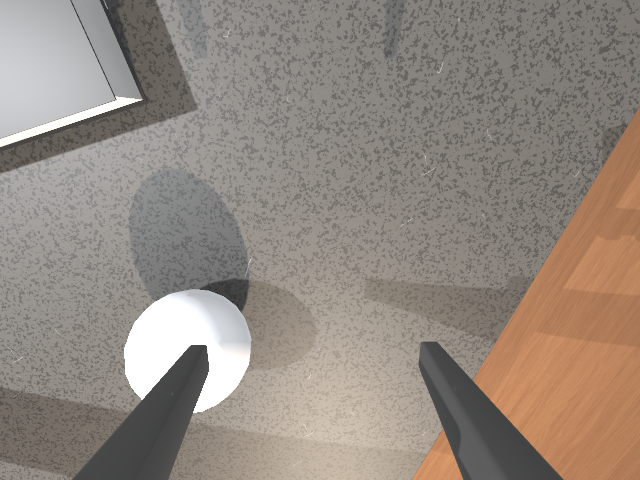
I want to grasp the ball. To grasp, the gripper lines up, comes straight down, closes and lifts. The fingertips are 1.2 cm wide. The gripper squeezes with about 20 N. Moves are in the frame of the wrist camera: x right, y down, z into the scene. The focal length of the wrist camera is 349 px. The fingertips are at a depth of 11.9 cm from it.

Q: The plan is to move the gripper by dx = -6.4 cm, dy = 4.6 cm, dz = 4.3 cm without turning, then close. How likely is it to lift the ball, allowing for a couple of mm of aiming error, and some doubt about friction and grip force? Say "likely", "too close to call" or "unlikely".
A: unlikely

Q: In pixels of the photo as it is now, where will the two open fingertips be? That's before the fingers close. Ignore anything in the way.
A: [99, 425] and [255, 422]
